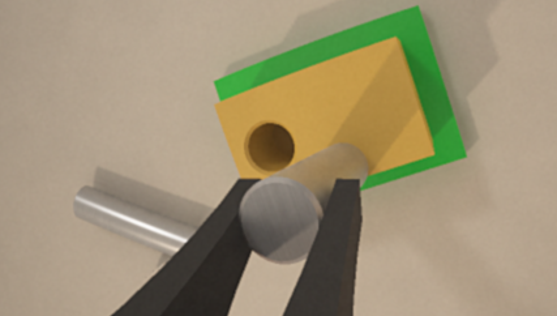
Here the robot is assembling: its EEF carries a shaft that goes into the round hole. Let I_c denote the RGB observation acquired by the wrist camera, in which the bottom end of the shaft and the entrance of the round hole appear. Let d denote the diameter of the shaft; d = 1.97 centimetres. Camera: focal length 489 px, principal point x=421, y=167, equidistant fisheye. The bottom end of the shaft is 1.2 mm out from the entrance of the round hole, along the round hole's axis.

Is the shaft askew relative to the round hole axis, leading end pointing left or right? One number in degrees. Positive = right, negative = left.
0
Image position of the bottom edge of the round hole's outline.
x=271, y=172
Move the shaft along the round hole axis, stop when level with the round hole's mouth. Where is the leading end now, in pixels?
x=343, y=167
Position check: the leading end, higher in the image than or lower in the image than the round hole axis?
lower
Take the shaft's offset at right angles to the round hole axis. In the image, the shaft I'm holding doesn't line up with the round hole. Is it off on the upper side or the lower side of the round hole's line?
lower
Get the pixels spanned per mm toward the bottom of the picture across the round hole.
2.5
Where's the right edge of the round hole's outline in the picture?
x=294, y=147
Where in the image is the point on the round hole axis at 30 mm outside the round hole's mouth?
x=244, y=163
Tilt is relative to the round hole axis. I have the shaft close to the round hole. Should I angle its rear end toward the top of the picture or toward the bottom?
Bottom
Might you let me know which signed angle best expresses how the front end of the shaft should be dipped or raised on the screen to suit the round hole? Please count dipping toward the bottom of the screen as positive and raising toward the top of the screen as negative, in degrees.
-5°
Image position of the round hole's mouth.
x=270, y=148
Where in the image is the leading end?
x=343, y=167
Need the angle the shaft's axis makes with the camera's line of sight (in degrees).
12°
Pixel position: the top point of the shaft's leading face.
x=343, y=145
